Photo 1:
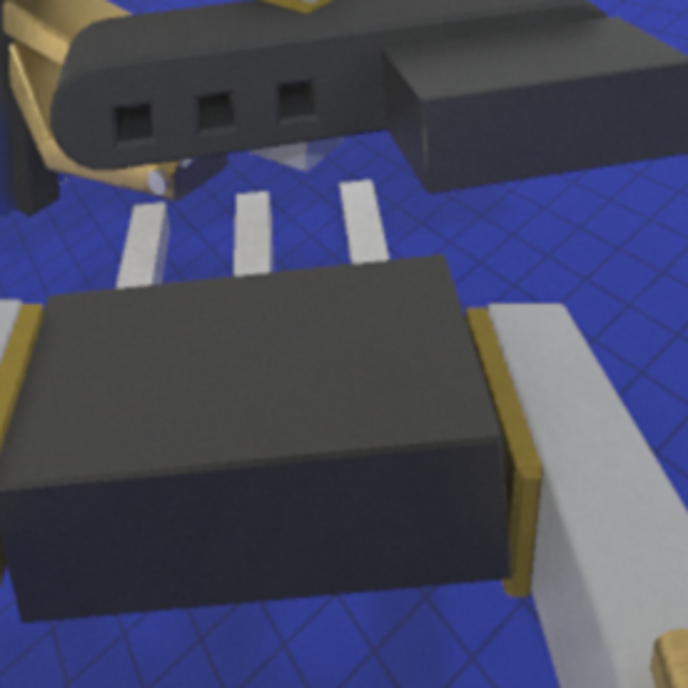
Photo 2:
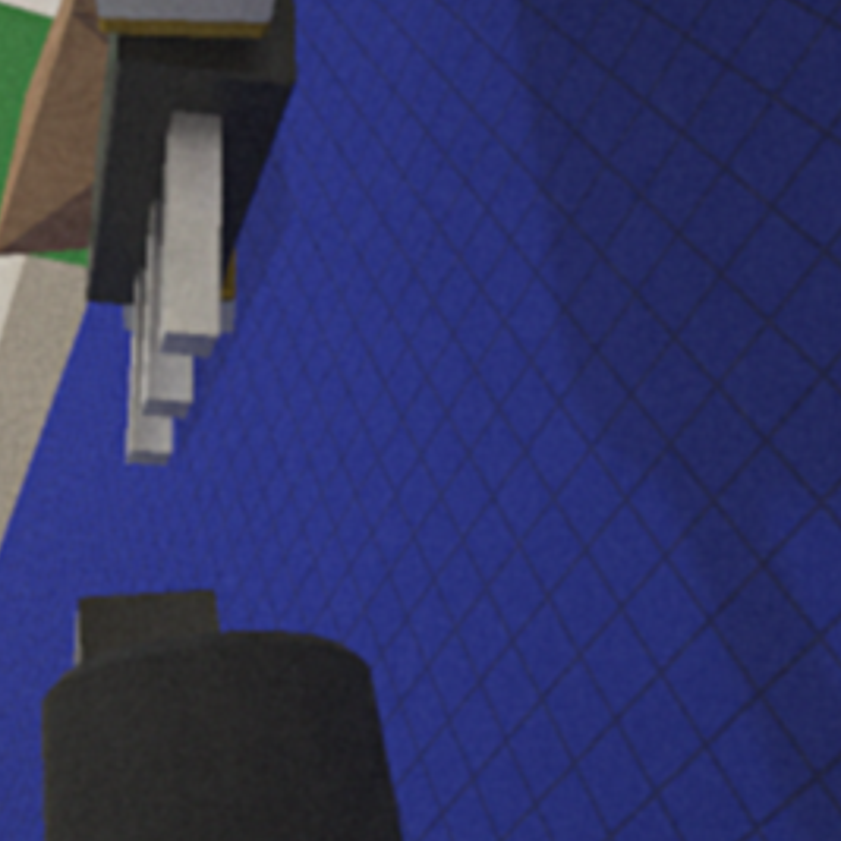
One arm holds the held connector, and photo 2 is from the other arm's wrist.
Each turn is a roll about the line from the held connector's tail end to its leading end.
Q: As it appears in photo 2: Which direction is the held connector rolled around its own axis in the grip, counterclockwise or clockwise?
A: clockwise
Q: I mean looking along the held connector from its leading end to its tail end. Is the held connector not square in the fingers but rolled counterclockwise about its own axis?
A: no
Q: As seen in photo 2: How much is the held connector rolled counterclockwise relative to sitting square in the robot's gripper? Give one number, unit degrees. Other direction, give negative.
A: -7.5
